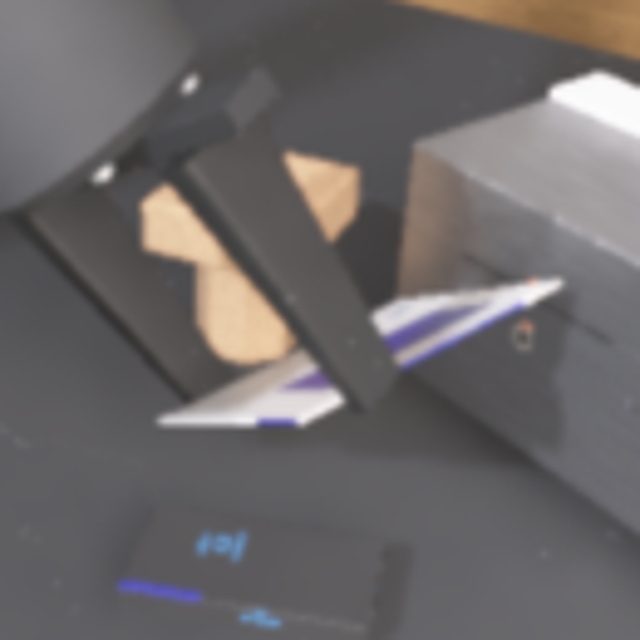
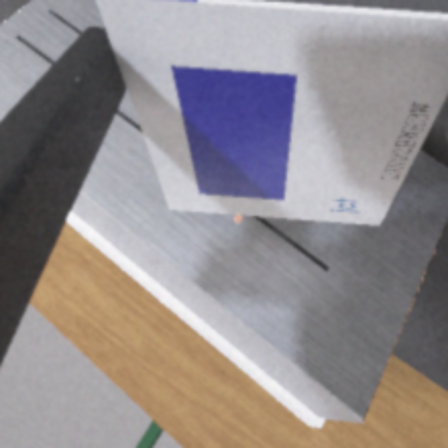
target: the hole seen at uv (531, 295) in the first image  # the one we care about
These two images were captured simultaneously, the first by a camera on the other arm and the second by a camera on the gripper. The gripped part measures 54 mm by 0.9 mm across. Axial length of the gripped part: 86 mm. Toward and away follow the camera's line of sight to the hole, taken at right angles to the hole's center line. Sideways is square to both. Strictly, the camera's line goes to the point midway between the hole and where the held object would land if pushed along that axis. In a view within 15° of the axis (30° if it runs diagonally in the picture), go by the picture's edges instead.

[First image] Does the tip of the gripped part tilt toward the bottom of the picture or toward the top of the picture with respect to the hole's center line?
up
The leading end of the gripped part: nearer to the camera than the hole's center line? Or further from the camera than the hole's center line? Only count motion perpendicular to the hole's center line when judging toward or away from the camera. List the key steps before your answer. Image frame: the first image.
The first image: tip at (473, 293), hole at (531, 295)
The second image: tip at (274, 215), hole at (245, 207)
Let g be the gap along the axis, d the offset away from the first image's camera, and s the offset downward in the first image
s ≈ -5.9 mm
In the first image it looks 13.0 mm out along the axis: 0.75 g + 0.66 d + 0.01 s = 13.0
In the second image it looks 7.7 mm across the axis (right is positive): 0.91 d - 0.4 s = 7.7
Solving: g = 12.2 mm, d = 5.9 mm
Answer: further
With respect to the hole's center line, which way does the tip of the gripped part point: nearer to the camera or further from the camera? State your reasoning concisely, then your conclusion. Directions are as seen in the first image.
Tip at (473, 293)
50 mm back along its center line: (336, 364)
If it were straight, that would be at (319, 354)
The difference has a component of 11.2 px nearer to the camera
At about 2.25 px/mm, that's 11.2 / 2.25 = 5.0 mm
Its tail end leans asin(5.0 / 50) = 6° that way, so its tip points further from the camera
Answer: further
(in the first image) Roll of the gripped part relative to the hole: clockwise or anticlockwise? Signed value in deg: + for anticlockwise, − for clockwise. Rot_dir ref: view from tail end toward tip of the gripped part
29
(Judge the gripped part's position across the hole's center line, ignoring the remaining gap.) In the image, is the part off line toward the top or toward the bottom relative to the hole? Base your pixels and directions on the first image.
Toward the top
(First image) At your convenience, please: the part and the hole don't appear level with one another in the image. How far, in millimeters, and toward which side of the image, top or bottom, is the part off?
Toward the top, 5.9 mm
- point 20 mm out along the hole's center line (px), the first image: (473, 318)
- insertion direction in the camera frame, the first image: [0.85, -0.37, 0.37]
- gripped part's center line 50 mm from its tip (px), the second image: (280, 125)
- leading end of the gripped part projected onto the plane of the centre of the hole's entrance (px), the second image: (268, 228)
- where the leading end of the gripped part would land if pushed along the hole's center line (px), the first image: (509, 279)
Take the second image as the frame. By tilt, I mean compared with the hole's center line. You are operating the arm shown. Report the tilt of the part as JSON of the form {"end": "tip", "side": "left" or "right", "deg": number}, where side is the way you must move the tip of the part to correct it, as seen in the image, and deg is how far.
{"end": "tip", "side": "left", "deg": 7}
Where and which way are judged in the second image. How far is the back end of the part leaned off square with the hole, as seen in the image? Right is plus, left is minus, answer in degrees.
-7°
